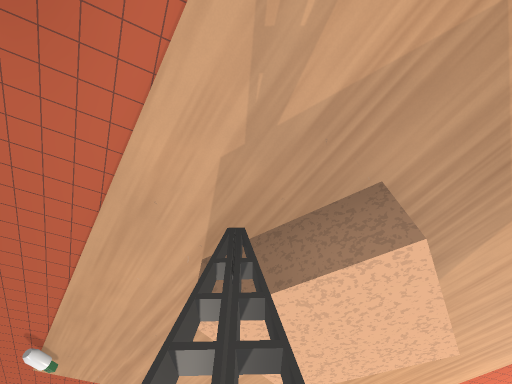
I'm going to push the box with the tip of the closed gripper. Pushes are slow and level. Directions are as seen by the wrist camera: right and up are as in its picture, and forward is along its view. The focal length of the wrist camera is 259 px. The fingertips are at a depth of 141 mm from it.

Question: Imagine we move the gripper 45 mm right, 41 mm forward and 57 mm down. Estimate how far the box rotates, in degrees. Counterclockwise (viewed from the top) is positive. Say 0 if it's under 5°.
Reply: 7
